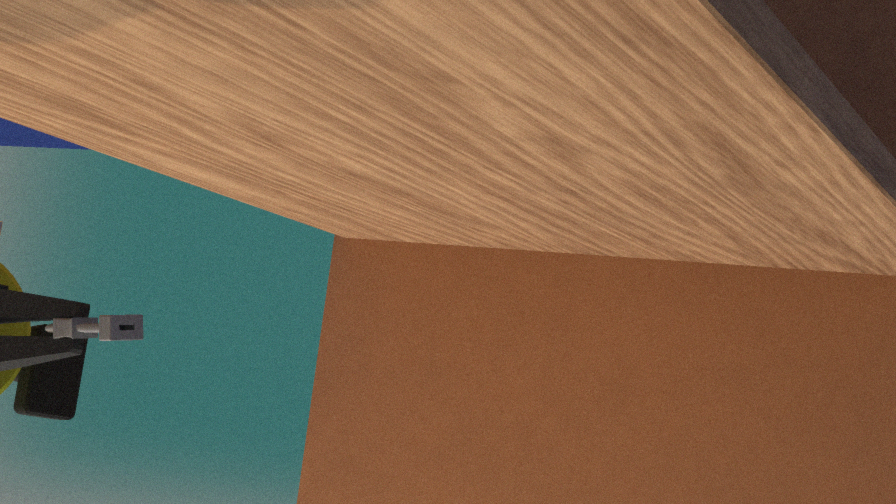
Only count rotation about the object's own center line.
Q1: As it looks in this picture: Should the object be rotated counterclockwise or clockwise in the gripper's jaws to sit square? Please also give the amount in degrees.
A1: Clockwise, 11 degrees
